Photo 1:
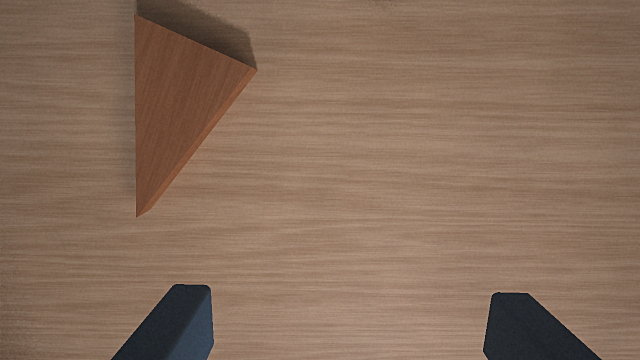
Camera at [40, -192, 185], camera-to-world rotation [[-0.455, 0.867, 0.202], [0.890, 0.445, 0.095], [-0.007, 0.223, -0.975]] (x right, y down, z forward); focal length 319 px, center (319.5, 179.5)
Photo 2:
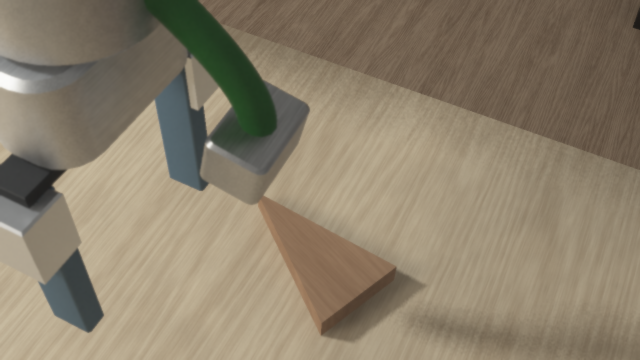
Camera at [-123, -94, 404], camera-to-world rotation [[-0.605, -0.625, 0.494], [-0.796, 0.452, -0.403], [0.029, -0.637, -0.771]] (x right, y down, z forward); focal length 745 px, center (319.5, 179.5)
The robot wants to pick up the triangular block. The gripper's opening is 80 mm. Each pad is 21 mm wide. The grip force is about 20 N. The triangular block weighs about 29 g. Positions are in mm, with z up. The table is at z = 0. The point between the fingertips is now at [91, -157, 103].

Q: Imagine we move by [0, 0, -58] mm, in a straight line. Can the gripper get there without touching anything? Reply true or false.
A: true

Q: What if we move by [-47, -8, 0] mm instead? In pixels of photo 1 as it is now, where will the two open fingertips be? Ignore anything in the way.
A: [252, 163] and [558, 171]

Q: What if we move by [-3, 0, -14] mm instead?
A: [231, 280] and [469, 286]

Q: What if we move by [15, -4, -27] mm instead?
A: [210, 297] and [418, 302]
